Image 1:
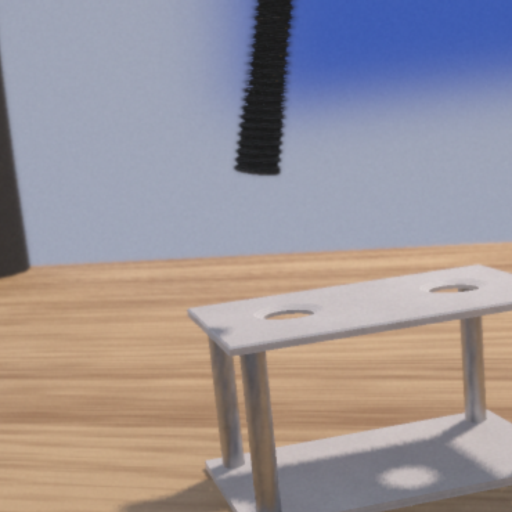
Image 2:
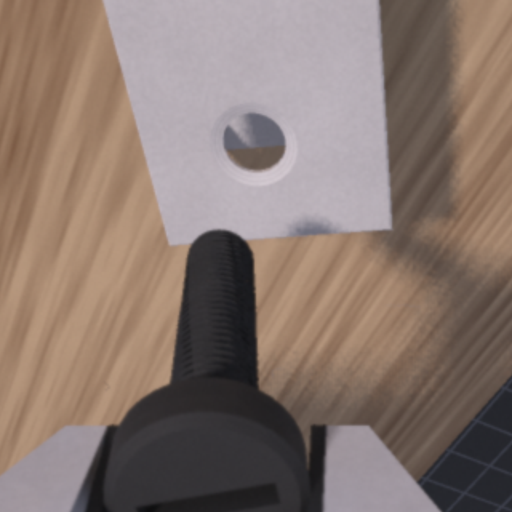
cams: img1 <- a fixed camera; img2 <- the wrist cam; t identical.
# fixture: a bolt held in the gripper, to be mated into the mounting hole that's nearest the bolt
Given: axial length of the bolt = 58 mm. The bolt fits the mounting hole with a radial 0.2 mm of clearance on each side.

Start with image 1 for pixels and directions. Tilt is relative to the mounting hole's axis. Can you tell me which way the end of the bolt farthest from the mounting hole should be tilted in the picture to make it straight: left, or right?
Left
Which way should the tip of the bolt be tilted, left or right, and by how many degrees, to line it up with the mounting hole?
Right, 11.9 degrees
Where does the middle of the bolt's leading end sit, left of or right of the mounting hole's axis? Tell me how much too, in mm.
left, 3.6 mm
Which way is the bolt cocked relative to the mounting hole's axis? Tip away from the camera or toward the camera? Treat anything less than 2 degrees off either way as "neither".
away
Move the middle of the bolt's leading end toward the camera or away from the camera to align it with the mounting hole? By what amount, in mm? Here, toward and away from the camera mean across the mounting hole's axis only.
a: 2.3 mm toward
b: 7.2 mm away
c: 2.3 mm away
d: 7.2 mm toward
a
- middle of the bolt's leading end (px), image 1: [256, 172]
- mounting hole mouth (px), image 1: [288, 311]
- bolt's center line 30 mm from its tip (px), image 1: [273, 15]
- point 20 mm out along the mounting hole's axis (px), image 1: [279, 214]
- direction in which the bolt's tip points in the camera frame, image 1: [-0.10, 0.95, 0.30]
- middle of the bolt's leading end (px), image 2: [220, 260]
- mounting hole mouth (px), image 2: [254, 146]
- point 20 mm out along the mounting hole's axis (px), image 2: [243, 209]
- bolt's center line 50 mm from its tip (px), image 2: [211, 455]
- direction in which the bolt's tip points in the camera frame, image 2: [-0.10, -0.58, 0.81]
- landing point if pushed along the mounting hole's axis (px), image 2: [238, 164]
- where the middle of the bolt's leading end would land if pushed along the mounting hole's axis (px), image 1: [270, 310]
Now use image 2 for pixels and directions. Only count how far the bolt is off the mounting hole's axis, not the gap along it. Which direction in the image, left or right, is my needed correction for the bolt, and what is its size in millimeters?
Right, 2.0 mm
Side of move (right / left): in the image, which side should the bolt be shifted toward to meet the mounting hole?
Right
